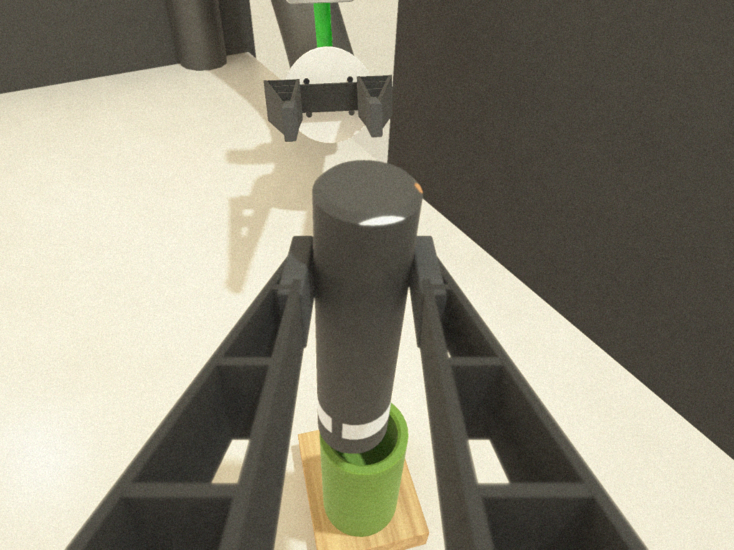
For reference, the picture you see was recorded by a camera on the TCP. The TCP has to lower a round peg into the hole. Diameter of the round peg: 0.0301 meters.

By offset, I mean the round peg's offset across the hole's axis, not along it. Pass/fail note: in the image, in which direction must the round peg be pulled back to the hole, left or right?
Right
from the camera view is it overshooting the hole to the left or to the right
to the left
